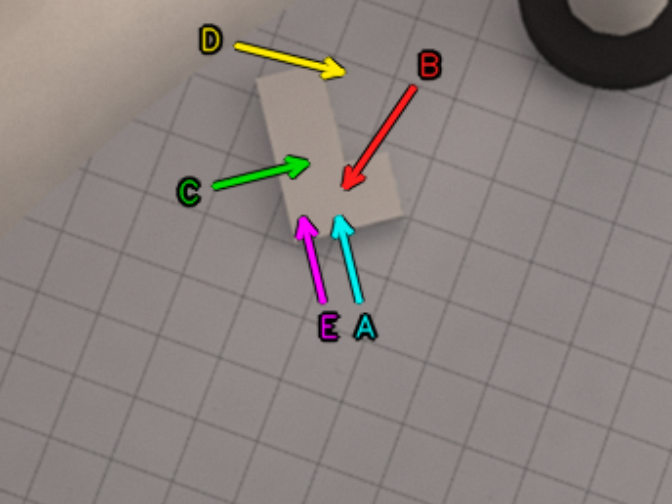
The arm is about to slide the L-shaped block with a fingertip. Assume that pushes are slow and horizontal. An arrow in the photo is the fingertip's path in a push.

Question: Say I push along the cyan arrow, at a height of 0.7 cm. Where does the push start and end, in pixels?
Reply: From [359, 300] to [339, 218]

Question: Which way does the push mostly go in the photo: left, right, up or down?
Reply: up

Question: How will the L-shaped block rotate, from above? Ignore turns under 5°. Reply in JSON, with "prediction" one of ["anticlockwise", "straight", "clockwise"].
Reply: {"prediction": "straight"}
